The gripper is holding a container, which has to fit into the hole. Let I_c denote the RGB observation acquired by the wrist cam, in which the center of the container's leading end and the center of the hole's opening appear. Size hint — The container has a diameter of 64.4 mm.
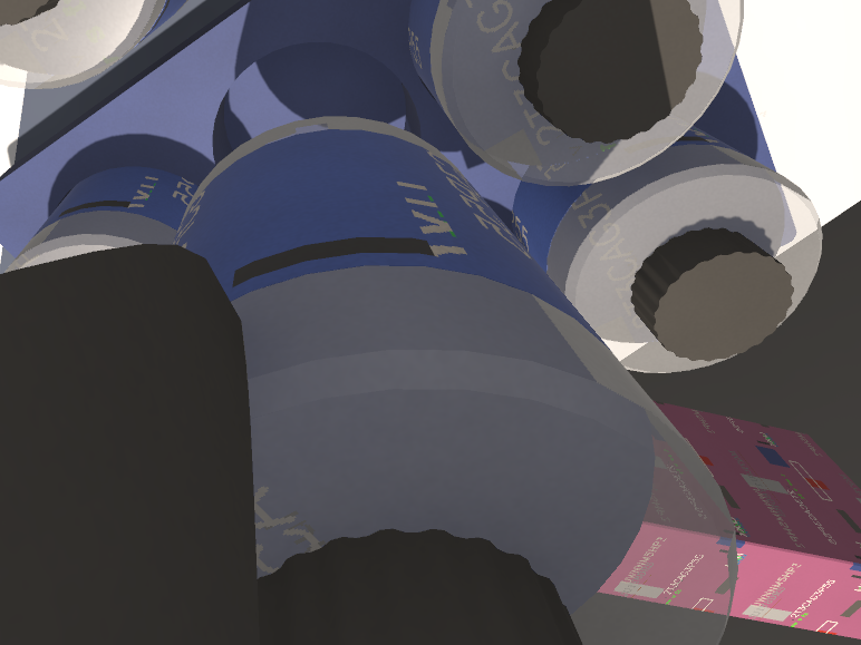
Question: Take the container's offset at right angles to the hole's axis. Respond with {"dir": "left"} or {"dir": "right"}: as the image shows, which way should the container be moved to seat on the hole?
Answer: {"dir": "left"}
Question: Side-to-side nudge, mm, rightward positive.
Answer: -2 mm
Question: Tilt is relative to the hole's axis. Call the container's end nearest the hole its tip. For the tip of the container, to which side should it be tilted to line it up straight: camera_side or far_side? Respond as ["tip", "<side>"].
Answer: ["tip", "camera_side"]
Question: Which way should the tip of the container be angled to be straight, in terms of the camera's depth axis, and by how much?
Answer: Toward the camera, 4°
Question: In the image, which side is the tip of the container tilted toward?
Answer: Left
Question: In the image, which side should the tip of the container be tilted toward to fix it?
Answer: Right
